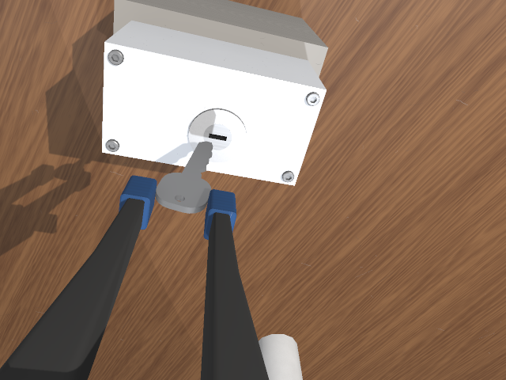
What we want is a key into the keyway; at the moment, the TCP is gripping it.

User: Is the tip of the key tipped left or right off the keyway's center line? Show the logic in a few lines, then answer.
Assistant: Tip at (208, 143)
50 mm back along its center line: (177, 205)
If it were straight, that would be at (202, 201)
The difference has a component of 24.6 px left
At about 2.65 px/mm, that's 24.6 / 2.65 = 9.3 mm
Its back end leans asin(9.3 / 50) = 11° that way, so its tip points right
=> right
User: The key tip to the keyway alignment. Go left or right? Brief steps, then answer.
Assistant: Tip at (208, 143), keyway at (217, 137)
Gap along the axis ≈ 10.9 mm
Pushed straight in, it lands at (209, 134)
Its miss has a component of 8.2 px left
Scale that way ≈ 1.96 px/mm
Offset = 8.2 / 1.96 = 4.2 mm
=> right
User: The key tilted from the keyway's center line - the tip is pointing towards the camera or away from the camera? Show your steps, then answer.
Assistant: Tip at (208, 143)
50 mm back along its center line: (177, 205)
If it were straight, that would be at (202, 201)
The difference has a component of 7.0 px away from the camera
At about 2.15 px/mm, that's 7.0 / 2.15 = 3.3 mm
Its back end leans asin(3.3 / 50) = 4° that way, so its tip points towards the camera
=> towards
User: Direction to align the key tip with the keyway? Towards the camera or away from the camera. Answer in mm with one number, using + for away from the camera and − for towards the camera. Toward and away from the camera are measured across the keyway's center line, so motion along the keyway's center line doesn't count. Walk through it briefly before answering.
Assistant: Tip at (208, 143), keyway at (217, 137)
Gap along the axis ≈ 10.9 mm
Pushed straight in, it lands at (209, 134)
Its miss has a component of 2.1 px towards the camera
Scale that way ≈ 1.79 px/mm
Offset = 2.1 / 1.79 = 1.2 mm
=> 1.2
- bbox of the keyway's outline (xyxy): [208, 133, 227, 141]
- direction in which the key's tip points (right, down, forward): [0.15, -0.57, 0.81]
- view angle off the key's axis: 32°
